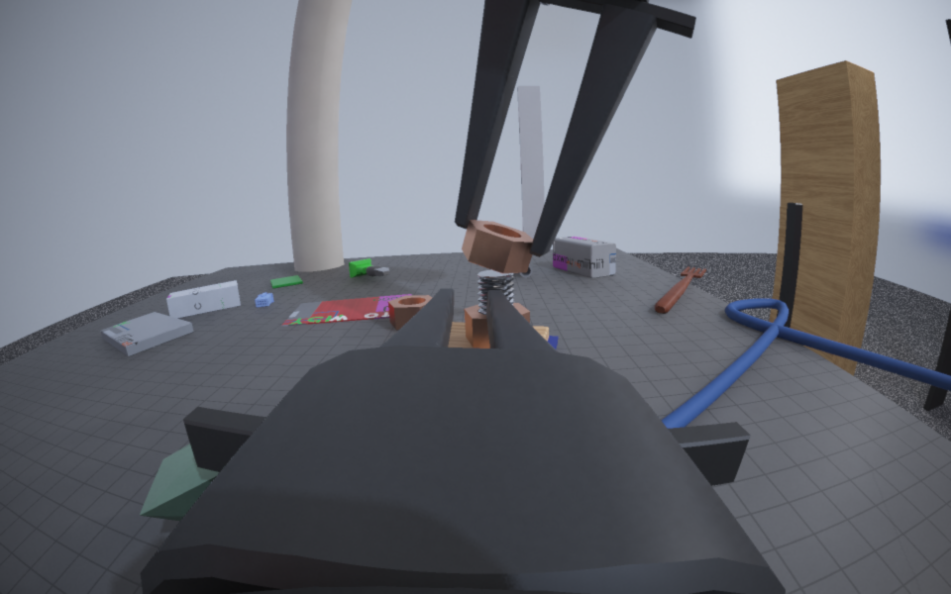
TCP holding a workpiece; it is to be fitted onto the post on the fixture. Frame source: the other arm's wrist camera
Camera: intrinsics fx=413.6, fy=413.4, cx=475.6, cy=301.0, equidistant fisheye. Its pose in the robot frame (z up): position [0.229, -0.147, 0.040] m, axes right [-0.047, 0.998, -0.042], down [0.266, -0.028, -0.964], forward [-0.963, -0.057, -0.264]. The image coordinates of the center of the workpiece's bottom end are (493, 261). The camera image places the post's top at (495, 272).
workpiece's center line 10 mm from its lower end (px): (500, 238)
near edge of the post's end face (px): (495, 276)
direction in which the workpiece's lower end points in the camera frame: [-0.26, 0.89, 0.37]
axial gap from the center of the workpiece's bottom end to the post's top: 6 mm
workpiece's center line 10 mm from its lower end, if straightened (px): (492, 237)
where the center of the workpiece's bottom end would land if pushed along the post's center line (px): (493, 273)
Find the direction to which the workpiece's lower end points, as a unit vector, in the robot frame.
[-0.11, -0.31, -0.95]
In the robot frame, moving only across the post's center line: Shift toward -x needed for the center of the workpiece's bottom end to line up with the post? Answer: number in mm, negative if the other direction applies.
2
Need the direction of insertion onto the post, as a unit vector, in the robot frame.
[0.00, 0.00, -1.00]
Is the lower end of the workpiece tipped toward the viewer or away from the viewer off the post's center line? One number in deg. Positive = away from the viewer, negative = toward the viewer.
7
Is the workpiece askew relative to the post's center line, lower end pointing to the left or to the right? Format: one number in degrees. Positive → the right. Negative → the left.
-18
